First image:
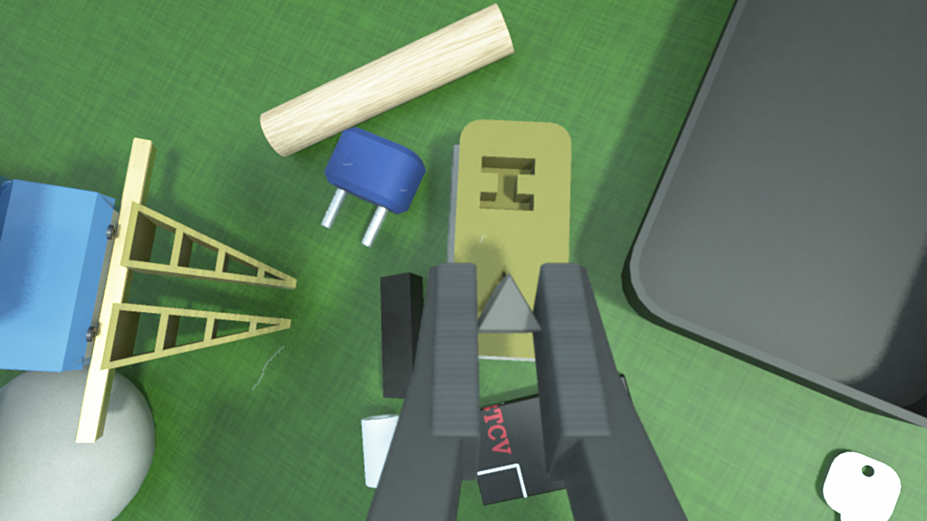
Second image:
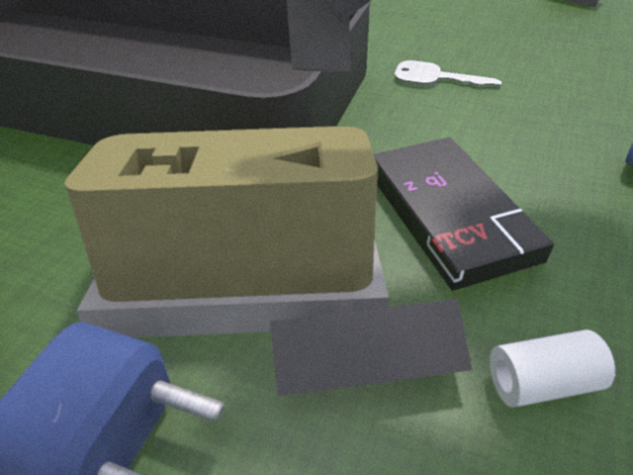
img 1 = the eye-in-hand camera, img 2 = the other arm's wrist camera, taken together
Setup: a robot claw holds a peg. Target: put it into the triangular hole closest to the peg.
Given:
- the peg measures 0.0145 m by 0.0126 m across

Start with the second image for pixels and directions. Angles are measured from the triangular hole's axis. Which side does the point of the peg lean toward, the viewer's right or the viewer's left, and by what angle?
The viewer's right, 2°

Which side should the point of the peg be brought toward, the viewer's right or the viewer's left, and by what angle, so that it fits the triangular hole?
The viewer's left, 2°

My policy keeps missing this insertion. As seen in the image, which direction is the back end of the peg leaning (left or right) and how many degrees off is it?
Left, 2 degrees

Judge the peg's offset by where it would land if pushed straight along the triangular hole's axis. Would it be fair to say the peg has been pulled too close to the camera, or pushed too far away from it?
pulled

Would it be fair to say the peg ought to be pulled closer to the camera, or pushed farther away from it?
pushed

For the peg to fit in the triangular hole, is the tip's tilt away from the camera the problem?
No

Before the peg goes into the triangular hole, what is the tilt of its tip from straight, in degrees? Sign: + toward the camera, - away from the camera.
+2°

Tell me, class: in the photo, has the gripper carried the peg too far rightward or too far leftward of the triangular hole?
It has carried it too far rightward.

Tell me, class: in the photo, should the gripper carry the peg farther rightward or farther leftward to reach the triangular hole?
It should carry it farther leftward.
